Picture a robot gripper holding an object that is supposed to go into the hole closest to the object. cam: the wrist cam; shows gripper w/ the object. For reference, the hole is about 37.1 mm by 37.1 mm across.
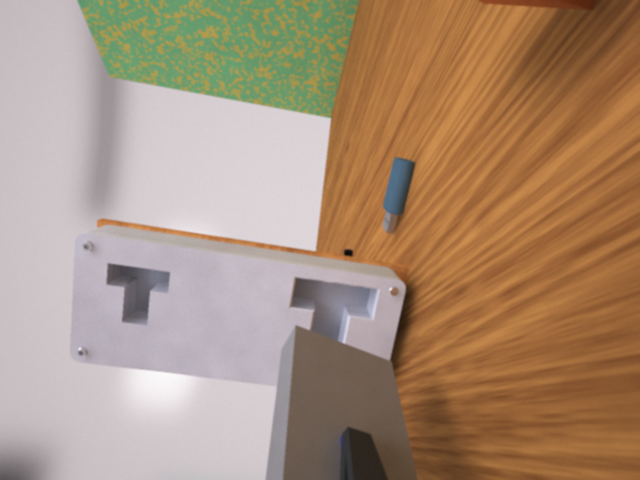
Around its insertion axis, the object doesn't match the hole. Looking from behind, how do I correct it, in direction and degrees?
Counter-clockwise by 16°
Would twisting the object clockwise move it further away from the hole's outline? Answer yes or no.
Yes
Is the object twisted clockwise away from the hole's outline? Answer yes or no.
Yes
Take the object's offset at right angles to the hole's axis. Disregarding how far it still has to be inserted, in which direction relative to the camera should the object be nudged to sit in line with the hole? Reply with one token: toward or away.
away
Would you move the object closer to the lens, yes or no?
No
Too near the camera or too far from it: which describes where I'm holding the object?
Too near the camera.
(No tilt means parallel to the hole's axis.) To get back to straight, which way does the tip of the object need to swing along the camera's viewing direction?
Away from the camera
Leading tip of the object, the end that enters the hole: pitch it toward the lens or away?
Away
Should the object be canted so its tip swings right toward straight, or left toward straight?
Left
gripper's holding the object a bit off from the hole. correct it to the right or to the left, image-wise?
to the right
